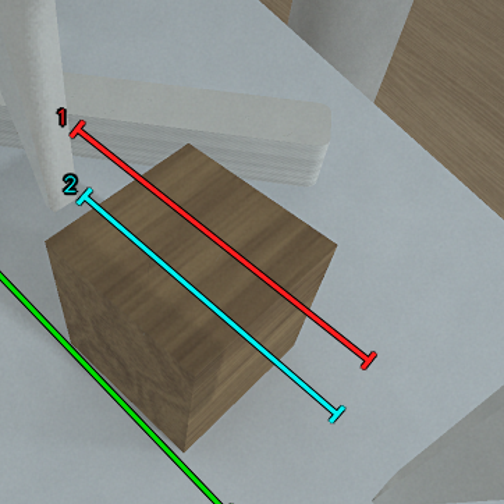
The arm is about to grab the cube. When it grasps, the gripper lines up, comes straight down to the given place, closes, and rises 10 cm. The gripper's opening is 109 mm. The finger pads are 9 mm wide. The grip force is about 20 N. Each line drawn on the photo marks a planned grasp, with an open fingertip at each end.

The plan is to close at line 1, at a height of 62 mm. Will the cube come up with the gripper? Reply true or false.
false
